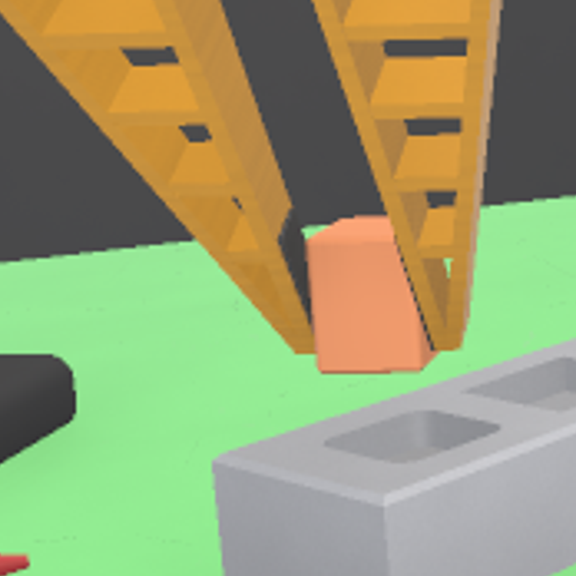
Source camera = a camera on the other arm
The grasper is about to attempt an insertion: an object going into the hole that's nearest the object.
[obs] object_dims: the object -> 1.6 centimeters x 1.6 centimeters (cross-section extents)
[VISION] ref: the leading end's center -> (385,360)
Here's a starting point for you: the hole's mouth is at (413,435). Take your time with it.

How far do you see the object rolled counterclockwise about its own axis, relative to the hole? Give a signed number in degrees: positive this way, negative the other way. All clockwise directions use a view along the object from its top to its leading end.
+33

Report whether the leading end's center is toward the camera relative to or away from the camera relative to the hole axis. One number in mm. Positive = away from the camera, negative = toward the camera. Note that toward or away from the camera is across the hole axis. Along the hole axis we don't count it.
+3.7
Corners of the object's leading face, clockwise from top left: (321,374), (354,348), (446,346), (418,372)
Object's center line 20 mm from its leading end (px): (374,231)
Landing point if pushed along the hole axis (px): (391,430)
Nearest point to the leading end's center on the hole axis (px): (407,364)
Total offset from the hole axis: 4.8 mm
